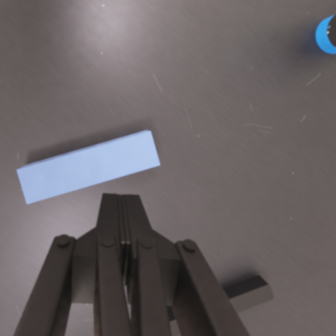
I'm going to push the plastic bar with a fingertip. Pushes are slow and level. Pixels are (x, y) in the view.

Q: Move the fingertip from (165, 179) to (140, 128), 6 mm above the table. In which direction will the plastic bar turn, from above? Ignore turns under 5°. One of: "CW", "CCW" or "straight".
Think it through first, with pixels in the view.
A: In the view, it goes mostly up.
The center of mass is at (90, 164).
The push's line passes right of the center of mass.
Pushing up, right of the center of mass, turns it counterclockwise.
Answer: CCW
